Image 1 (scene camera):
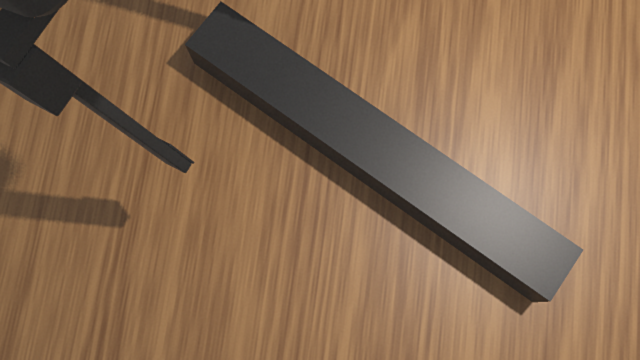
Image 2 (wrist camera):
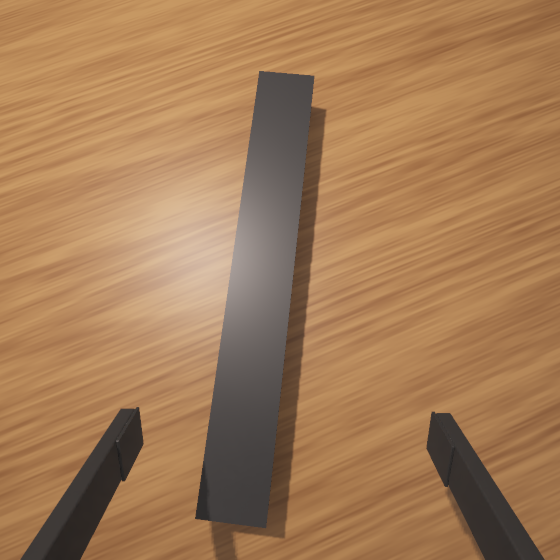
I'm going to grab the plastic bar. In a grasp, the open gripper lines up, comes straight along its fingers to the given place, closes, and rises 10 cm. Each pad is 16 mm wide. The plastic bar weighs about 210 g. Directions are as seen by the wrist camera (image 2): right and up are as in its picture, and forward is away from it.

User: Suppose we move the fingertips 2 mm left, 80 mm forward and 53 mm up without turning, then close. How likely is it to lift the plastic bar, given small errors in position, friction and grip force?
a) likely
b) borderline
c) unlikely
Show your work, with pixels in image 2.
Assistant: Open fingertips: [188, 281] and [371, 283]
Their height above the table: 10 mm
Way in: clear.
The fingers overlap it by 26 mm from their tips.
Width at the pads: 34 mm
Once gripped, the pads press on it head-on.
Weight: about 210 g
Center of mass: [263, 275]
The pads can hold that.
Answer: a

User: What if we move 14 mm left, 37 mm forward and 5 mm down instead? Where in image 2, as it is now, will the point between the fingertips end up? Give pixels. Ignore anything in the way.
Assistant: [254, 407]

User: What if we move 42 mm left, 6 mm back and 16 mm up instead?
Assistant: [165, 388]
